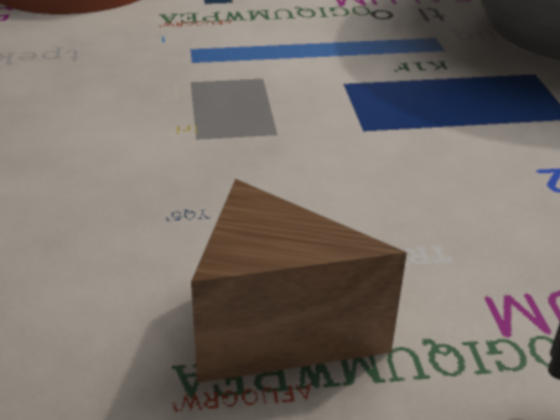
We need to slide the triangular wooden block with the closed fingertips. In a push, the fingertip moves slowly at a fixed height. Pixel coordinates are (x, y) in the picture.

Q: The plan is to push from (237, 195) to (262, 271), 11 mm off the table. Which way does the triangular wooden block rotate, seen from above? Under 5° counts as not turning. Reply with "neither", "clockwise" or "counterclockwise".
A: counterclockwise
